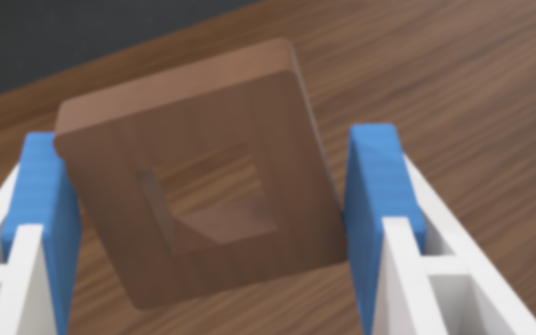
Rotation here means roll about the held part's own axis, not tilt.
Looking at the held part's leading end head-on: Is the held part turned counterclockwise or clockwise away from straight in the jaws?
clockwise
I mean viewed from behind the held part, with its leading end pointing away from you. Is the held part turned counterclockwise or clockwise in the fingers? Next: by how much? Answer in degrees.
16.6 degrees counterclockwise
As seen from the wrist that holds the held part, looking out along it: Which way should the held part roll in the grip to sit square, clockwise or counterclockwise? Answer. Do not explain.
clockwise
